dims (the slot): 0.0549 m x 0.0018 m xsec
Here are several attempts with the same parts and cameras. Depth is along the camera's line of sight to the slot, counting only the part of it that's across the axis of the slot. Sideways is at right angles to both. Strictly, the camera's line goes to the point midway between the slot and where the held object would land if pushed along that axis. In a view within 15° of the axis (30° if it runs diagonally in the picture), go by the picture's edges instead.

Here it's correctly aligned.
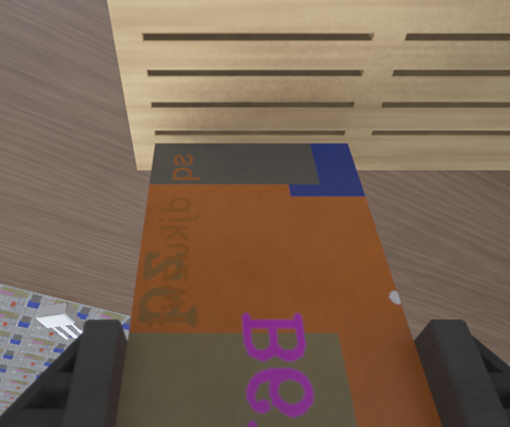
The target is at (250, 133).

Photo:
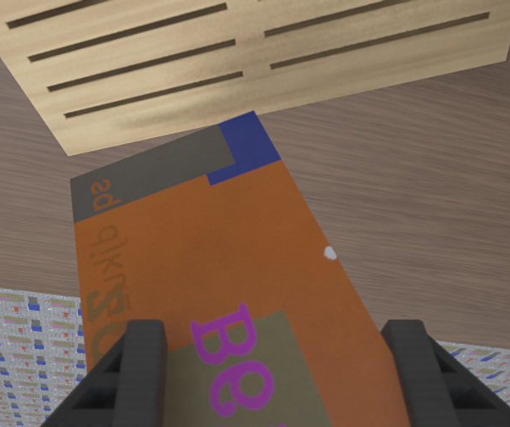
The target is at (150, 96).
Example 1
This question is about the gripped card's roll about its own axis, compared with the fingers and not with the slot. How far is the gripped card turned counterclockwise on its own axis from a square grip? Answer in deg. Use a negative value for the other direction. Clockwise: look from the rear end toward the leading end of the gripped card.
13
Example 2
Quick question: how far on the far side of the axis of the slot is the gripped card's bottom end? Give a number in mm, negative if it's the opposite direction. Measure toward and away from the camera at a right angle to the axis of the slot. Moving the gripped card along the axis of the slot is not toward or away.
4.6
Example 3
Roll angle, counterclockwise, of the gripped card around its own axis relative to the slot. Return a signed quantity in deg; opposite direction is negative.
-1
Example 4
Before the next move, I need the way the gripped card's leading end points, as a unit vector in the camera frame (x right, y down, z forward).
[-0.27, -0.73, 0.62]

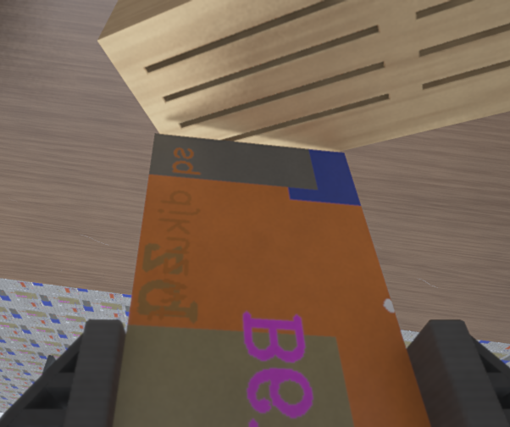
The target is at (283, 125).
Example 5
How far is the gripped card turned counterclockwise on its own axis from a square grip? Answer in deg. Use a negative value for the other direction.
-7
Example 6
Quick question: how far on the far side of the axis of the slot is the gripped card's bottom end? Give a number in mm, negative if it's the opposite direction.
3.8
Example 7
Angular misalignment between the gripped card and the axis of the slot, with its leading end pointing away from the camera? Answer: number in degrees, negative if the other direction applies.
2
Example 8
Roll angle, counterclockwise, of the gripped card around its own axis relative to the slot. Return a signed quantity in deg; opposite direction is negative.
-31
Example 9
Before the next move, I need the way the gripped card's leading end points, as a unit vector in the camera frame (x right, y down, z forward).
[0.00, -0.75, 0.67]

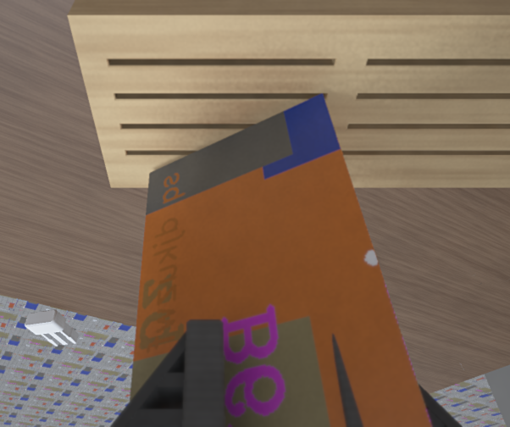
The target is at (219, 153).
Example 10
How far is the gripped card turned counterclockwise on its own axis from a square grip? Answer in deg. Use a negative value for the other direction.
30
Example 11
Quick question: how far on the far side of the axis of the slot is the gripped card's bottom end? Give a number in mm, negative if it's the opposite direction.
-7.2
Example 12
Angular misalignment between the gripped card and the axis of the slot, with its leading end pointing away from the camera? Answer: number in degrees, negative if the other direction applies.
-2
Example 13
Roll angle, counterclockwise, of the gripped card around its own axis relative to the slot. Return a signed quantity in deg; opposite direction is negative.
30
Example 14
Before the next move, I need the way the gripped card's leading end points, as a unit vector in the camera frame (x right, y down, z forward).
[-0.03, -0.77, 0.63]

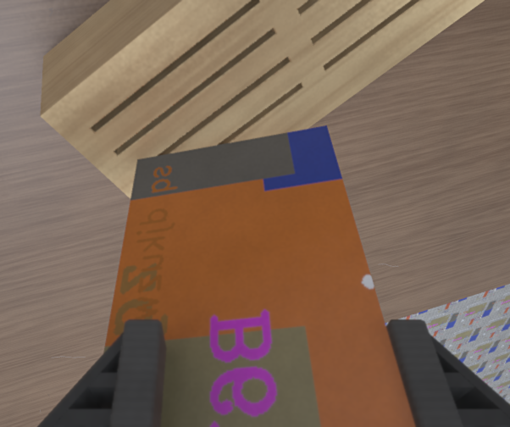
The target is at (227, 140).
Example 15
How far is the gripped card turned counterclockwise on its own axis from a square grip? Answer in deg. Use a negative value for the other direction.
13
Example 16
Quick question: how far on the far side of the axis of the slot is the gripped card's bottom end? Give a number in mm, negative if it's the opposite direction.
-4.7
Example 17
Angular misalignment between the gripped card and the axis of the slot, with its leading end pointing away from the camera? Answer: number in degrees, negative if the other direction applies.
-1
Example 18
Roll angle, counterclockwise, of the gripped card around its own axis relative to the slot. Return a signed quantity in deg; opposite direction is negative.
-18
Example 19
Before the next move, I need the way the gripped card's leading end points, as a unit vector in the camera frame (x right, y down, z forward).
[0.00, -0.75, 0.67]

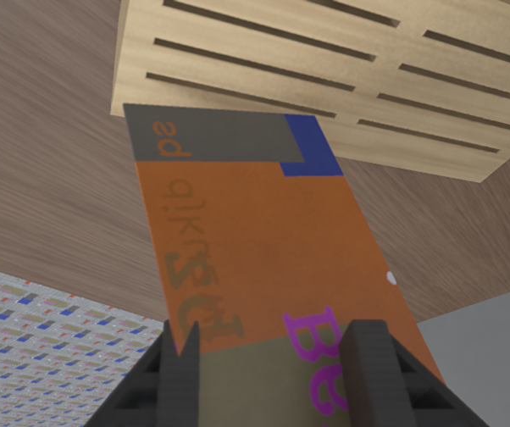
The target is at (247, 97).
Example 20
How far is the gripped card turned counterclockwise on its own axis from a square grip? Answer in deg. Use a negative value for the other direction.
-21
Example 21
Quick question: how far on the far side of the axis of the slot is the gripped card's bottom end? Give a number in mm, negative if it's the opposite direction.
-3.4
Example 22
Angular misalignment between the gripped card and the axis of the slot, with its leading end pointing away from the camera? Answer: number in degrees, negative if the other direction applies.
-11
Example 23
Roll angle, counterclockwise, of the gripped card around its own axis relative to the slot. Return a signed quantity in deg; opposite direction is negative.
-2
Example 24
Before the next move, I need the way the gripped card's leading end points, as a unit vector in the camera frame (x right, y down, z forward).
[-0.26, -0.85, 0.45]

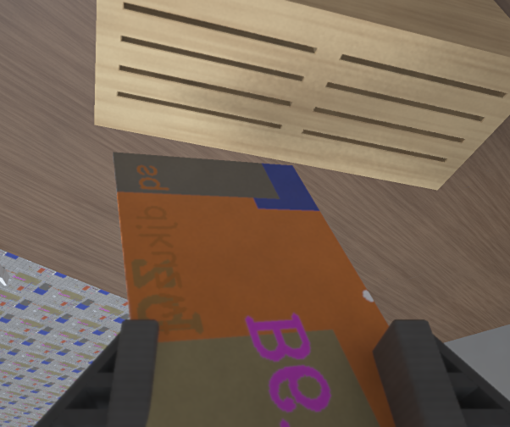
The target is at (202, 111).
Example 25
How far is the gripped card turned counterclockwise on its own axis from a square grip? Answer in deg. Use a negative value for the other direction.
-15
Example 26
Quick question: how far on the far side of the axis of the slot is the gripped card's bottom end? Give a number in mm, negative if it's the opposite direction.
-2.1
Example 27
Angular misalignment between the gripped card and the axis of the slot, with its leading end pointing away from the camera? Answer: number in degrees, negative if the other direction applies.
7
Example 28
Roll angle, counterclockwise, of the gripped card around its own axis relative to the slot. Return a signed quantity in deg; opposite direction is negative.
-2
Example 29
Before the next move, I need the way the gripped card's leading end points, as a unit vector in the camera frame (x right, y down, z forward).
[-0.23, -0.67, 0.70]

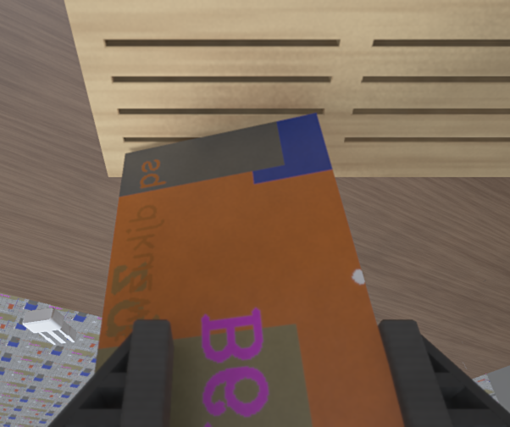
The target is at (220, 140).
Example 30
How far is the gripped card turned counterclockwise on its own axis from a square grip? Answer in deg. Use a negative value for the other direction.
14
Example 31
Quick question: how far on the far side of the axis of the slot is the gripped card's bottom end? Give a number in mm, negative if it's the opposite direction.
-3.3
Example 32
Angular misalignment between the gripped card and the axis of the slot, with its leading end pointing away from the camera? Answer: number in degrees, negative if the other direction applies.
-3
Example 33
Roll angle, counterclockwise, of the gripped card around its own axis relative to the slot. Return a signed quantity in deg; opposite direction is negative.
14
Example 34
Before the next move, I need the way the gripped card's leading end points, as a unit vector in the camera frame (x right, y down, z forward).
[-0.03, -0.78, 0.62]
